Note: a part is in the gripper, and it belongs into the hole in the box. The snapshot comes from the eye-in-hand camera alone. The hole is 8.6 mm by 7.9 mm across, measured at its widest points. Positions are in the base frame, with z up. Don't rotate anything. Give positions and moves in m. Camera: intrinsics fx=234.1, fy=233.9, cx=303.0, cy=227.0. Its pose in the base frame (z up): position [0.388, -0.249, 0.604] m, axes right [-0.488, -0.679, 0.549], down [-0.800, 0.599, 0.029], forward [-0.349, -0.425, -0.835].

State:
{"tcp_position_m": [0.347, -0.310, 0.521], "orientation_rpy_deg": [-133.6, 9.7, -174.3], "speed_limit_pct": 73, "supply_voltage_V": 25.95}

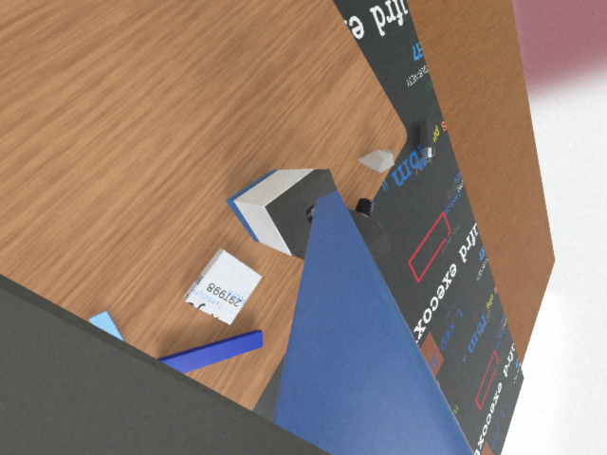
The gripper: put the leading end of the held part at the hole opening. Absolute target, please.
[0.344, -0.313, 0.510]

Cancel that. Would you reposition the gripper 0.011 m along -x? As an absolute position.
[0.336, -0.310, 0.521]

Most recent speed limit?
73%
